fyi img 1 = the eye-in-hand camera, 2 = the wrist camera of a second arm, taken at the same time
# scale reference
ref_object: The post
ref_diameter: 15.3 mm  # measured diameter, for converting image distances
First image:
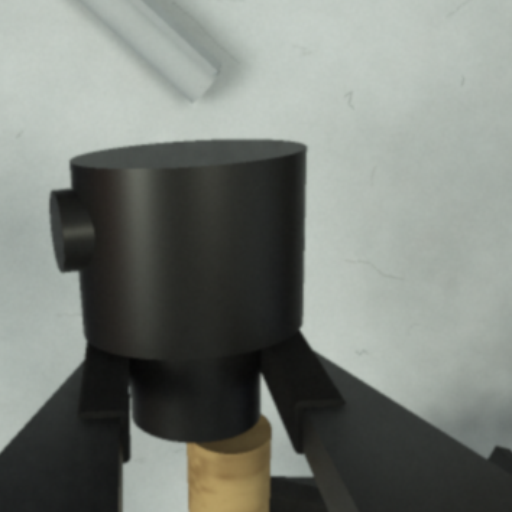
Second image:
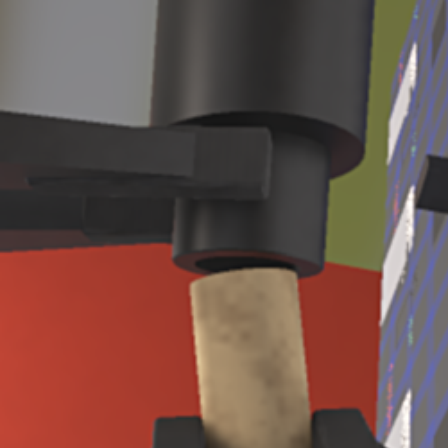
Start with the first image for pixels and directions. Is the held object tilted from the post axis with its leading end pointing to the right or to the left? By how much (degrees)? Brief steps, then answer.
Leading end at [195, 413]
30 mm back along its center line: [190, 251]
If it were straight, that would be at [192, 260]
The difference has a component of 2.6 px to the left
At about 6.14 px/mm, that's 2.6 / 6.14 = 0.4 mm
Its tail end leans asin(0.4 / 30) = 1° that way, so its leading end points to the right
So: 1 degree right
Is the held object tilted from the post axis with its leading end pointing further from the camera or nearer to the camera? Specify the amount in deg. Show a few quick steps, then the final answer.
Leading end at [195, 413]
30 mm back along its center line: [190, 251]
If it were straight, that would be at [192, 260]
The difference has a component of 11.7 px further from the camera
At about 2.45 px/mm, that's 11.7 / 2.45 = 4.8 mm
Its tail end leans asin(4.8 / 30) = 9° that way, so its leading end points nearer to the camera
So: 9 degrees nearer
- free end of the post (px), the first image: [228, 428]
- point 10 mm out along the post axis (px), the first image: [229, 381]
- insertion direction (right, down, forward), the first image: [0.06, 0.88, 0.48]
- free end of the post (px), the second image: [243, 281]
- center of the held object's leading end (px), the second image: [247, 267]
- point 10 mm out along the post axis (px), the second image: [236, 213]
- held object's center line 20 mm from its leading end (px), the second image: [255, 136]
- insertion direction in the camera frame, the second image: [0.09, 0.99, -0.07]
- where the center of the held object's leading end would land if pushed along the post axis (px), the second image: [249, 288]
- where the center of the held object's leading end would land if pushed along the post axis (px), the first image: [196, 428]
